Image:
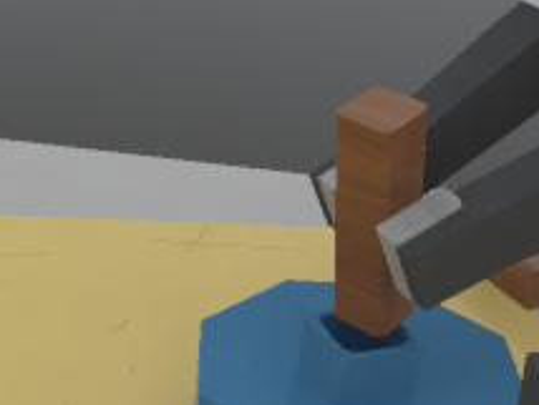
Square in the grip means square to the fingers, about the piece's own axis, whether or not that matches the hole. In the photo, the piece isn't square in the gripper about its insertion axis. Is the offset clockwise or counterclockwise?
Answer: Counterclockwise
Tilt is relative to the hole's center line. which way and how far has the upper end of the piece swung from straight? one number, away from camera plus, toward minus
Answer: -9°
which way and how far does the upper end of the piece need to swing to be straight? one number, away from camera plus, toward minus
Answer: +9°
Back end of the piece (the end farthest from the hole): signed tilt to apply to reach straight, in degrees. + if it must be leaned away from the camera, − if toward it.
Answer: 9°
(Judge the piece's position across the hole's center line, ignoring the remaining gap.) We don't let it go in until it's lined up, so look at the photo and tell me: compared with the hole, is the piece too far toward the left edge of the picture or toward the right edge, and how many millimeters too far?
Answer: Toward the right edge, 1.8 mm
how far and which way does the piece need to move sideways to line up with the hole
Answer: 1.8 mm left
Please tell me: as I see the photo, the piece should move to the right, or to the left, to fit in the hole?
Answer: To the left
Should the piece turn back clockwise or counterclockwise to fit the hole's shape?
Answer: clockwise
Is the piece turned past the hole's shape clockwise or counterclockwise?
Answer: counterclockwise
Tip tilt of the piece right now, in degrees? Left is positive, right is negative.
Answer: -6°
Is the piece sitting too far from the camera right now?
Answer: Yes
